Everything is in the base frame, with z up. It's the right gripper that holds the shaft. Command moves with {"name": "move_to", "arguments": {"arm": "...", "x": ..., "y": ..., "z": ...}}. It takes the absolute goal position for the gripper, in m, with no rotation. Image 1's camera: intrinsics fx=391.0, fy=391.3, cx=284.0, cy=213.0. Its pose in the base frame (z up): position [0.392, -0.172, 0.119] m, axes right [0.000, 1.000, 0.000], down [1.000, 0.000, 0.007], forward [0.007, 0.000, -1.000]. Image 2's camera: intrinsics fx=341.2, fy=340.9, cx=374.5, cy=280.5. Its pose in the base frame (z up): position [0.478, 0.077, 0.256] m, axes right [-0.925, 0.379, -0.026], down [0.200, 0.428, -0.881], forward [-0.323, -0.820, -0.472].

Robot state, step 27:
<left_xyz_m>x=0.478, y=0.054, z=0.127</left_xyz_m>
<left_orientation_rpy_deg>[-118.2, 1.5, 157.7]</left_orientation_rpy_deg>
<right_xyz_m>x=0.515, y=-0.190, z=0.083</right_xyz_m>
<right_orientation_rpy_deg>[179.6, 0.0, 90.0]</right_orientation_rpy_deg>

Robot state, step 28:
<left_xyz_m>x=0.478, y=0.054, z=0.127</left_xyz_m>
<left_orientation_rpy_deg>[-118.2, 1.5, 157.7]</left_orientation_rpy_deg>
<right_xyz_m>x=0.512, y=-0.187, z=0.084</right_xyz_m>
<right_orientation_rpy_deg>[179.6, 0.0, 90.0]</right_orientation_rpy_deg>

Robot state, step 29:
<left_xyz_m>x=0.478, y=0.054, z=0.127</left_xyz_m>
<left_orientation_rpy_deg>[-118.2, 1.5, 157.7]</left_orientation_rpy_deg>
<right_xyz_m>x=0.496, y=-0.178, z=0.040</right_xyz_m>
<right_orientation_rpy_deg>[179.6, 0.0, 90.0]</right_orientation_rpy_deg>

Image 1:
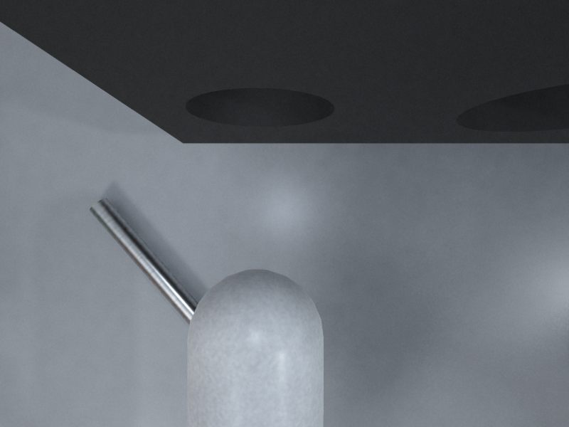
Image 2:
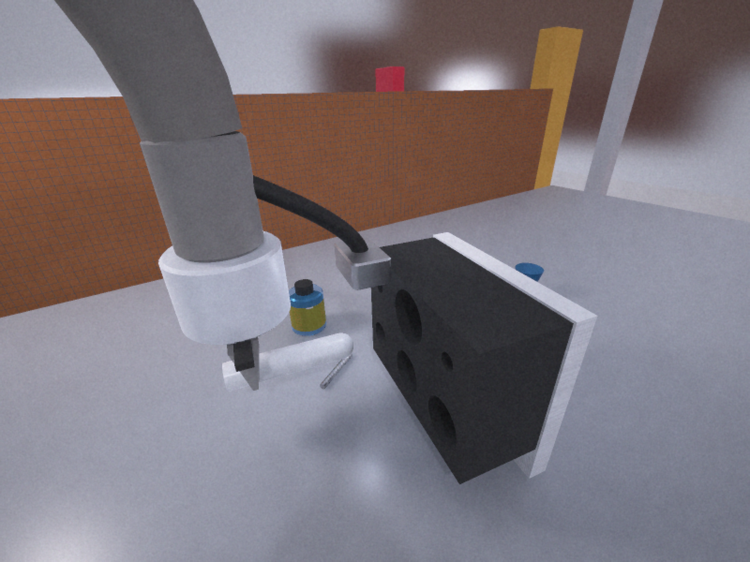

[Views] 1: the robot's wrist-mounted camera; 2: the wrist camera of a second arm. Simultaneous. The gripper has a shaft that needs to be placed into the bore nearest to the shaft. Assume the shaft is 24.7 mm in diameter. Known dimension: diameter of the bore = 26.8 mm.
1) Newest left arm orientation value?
[-118.2, 1.5, 157.7]
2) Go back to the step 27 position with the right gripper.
{"name": "move_to", "arguments": {"arm": "right", "x": 0.515, "y": -0.190, "z": 0.083}}
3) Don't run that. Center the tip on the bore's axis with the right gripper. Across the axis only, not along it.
{"name": "move_to", "arguments": {"arm": "right", "x": 0.496, "y": -0.177, "z": 0.041}}
